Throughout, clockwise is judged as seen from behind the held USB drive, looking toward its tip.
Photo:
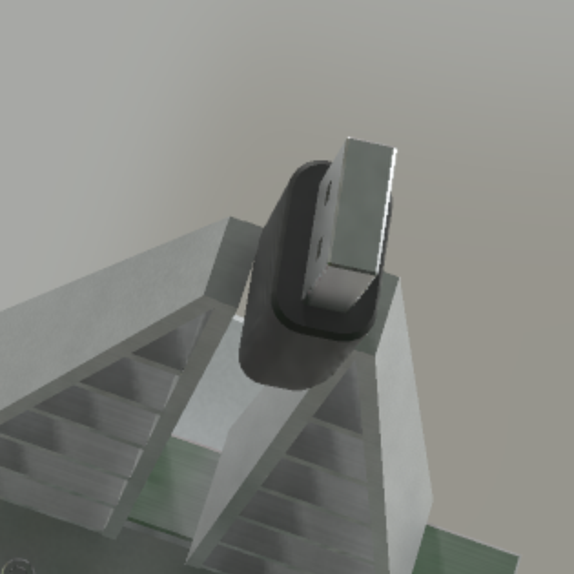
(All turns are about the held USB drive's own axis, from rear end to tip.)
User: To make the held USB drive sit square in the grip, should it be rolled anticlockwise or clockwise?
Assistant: Anticlockwise
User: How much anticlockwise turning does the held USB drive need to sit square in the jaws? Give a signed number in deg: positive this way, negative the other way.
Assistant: 8
